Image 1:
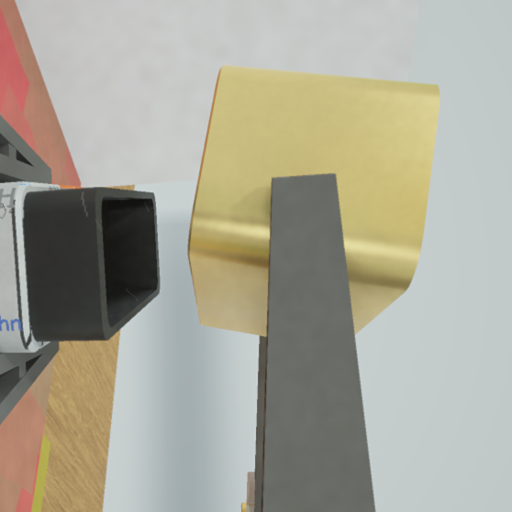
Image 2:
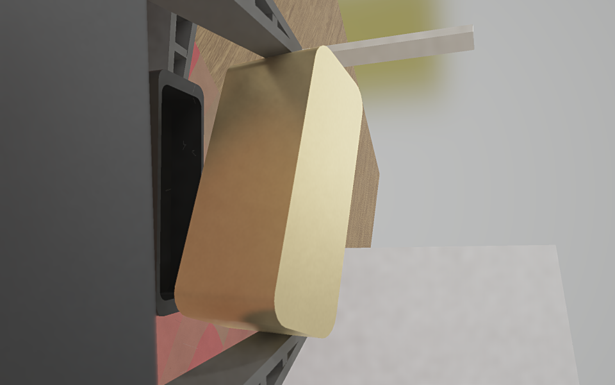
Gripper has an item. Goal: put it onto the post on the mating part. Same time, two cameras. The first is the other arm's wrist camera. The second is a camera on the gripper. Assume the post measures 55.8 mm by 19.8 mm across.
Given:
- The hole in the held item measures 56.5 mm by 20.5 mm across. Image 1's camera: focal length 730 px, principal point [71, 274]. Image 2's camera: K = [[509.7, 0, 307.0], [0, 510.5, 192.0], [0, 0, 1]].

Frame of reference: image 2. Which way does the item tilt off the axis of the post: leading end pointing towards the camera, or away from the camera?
Away
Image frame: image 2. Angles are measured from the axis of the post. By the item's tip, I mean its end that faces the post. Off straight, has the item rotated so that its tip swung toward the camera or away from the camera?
Away from the camera
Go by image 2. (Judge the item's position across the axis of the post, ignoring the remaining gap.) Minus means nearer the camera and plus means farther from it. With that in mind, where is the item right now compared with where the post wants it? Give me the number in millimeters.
+4 mm
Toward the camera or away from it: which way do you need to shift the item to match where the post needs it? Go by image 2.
Toward
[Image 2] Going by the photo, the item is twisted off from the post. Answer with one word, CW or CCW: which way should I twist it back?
CCW
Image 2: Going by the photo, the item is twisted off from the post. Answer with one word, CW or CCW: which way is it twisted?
CW
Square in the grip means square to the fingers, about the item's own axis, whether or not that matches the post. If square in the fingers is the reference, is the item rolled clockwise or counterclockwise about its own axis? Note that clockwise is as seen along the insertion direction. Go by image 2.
Clockwise
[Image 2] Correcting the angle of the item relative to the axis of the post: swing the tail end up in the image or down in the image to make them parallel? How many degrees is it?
Down, 1.2°
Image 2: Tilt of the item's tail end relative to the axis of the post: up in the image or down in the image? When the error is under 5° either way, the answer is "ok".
ok
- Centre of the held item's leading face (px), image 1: [208, 221]
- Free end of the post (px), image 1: [135, 251]
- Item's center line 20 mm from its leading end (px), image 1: [342, 240]
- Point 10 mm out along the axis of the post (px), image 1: [198, 248]
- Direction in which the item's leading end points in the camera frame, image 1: [-0.96, -0.16, 0.24]
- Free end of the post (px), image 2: [182, 192]
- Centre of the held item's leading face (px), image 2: [235, 192]
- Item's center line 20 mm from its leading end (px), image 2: [307, 189]
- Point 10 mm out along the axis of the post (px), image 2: [219, 191]
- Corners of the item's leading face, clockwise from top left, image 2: [229, 55], [283, 107], [241, 331], [167, 312]
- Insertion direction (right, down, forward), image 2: [-0.95, 0.03, 0.32]
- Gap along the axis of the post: 12 mm
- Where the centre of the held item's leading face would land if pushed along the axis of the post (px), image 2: [191, 194]
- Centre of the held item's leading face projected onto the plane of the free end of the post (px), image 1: [133, 225]
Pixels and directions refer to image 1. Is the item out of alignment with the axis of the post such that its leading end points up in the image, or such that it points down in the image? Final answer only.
Up
